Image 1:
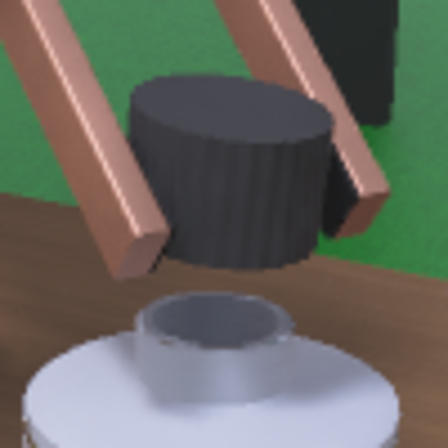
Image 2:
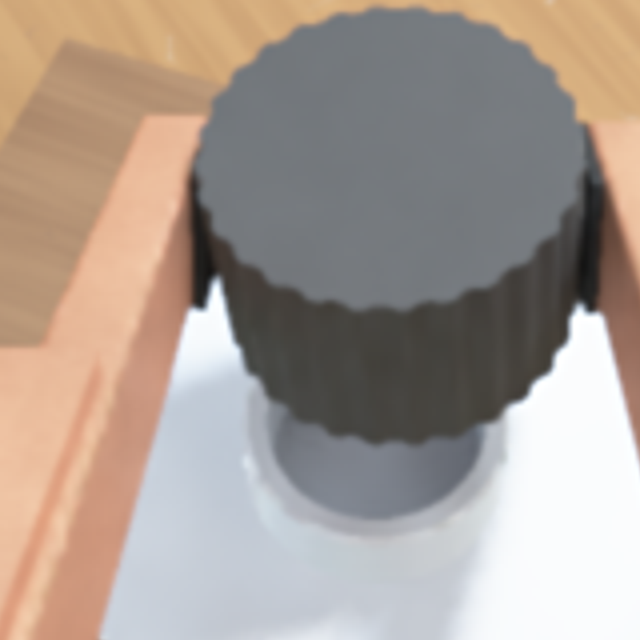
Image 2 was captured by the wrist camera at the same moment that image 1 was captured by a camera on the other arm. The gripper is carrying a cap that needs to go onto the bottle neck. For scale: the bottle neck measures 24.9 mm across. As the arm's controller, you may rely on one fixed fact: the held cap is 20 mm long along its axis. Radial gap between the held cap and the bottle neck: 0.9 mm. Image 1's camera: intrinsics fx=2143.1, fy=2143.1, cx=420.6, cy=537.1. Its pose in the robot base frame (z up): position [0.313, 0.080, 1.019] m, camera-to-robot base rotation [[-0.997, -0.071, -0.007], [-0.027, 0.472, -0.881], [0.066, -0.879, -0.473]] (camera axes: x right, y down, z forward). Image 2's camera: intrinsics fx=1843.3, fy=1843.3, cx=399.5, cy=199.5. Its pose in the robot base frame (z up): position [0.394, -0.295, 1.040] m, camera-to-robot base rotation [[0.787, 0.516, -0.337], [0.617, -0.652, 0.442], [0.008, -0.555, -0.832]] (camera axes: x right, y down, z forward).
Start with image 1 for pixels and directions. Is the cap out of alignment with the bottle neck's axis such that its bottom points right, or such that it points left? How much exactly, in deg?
left, 4.9°
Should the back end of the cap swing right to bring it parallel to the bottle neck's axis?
no
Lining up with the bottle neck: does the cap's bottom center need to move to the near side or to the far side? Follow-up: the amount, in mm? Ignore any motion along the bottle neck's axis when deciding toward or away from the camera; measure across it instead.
far side, 4 mm
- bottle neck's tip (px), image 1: (216, 319)
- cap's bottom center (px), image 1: (219, 231)
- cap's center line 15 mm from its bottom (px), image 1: (229, 137)
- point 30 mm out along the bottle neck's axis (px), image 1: (220, 136)
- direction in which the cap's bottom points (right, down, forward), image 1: [-0.15, 0.86, 0.48]
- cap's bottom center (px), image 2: (402, 291)
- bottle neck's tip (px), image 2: (376, 417)
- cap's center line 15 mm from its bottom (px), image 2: (392, 185)
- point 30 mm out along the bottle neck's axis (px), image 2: (376, 243)
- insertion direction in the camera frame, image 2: [-0.01, 0.56, 0.83]
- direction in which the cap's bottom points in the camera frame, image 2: [0.05, 0.61, 0.79]
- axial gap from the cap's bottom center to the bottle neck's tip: 16 mm
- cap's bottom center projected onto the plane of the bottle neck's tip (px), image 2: (400, 381)
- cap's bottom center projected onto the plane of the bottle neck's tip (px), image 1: (216, 330)
